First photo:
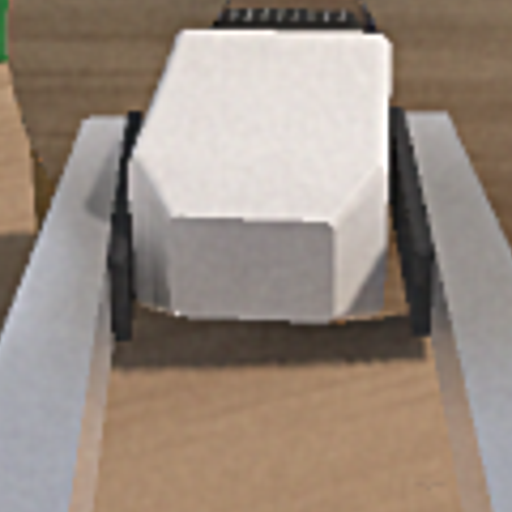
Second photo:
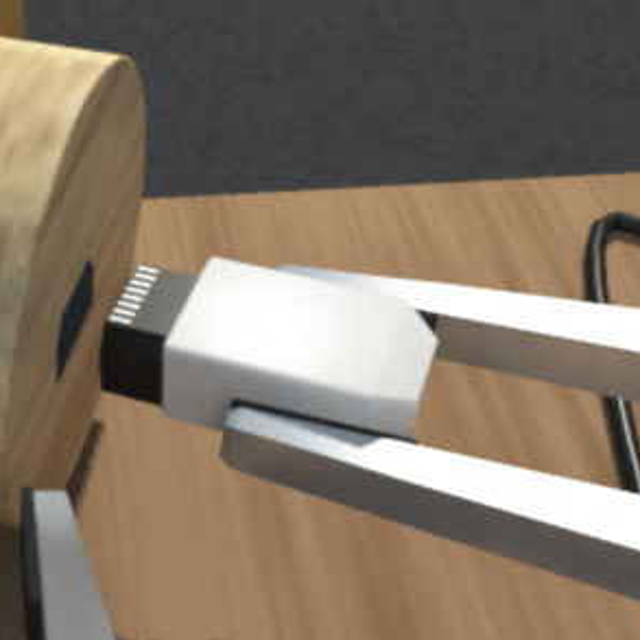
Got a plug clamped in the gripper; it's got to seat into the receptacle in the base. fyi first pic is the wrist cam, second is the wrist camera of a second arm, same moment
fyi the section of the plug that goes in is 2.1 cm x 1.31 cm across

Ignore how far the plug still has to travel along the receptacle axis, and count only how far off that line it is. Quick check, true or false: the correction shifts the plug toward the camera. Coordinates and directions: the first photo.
False
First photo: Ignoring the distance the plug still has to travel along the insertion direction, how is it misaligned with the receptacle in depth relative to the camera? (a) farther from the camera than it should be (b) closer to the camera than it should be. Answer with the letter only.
b
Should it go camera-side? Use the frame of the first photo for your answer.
No.
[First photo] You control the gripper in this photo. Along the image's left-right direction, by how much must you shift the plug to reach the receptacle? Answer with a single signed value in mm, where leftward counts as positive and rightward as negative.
-0.7 mm
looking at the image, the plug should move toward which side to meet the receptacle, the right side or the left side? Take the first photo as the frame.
the right side
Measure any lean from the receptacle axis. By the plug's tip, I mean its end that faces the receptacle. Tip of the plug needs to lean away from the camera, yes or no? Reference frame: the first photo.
No
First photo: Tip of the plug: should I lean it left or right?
Left.
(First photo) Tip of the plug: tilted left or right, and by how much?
Right by 6°
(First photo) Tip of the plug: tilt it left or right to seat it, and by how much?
Left by 6°
